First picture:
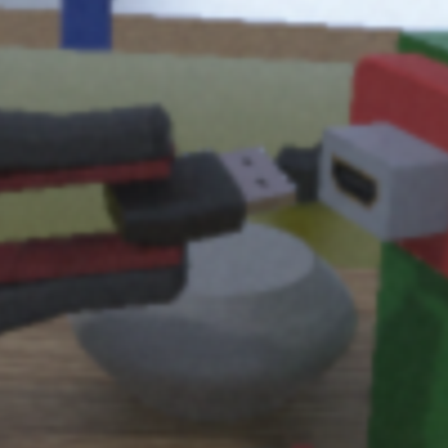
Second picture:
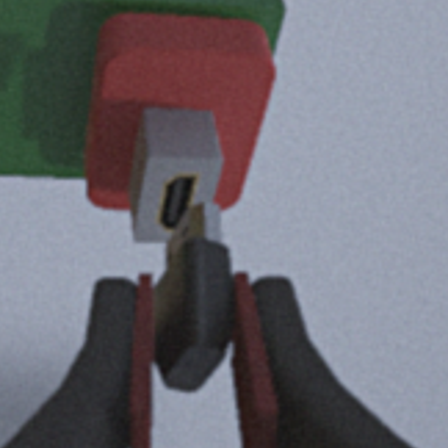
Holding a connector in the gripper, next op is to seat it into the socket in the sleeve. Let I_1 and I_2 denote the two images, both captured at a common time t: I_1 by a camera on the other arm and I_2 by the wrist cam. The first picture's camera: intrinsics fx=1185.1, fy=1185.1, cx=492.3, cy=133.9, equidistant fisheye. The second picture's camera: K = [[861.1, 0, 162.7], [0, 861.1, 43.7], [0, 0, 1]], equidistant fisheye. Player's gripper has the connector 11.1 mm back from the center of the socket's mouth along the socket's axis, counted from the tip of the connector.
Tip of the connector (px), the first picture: [278, 179]
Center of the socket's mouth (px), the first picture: [353, 183]
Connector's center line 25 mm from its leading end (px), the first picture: [134, 207]
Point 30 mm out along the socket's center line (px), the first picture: [186, 202]
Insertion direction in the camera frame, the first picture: [0.80, -0.08, 0.60]
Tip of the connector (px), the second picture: [189, 229]
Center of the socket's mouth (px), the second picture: [176, 203]
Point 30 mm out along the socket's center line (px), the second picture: [197, 344]
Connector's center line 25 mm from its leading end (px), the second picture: [193, 352]
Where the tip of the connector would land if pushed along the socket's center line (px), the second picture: [181, 180]
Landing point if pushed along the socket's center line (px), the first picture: [336, 172]
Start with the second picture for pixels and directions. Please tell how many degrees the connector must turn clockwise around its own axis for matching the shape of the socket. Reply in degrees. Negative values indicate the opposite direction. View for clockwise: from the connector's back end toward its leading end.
-15
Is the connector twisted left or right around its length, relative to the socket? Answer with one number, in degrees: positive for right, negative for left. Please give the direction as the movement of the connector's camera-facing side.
15
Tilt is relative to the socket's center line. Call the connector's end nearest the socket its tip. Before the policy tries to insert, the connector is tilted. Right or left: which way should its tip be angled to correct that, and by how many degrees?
Left, 5 degrees
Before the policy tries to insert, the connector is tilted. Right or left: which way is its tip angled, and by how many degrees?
Right, 5 degrees
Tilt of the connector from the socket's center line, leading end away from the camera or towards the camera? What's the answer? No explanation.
Away
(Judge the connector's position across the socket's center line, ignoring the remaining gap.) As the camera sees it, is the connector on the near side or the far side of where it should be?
the near side
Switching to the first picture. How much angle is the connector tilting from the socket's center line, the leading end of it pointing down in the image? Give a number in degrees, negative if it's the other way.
-5
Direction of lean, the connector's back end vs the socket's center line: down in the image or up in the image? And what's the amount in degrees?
Down, 5°
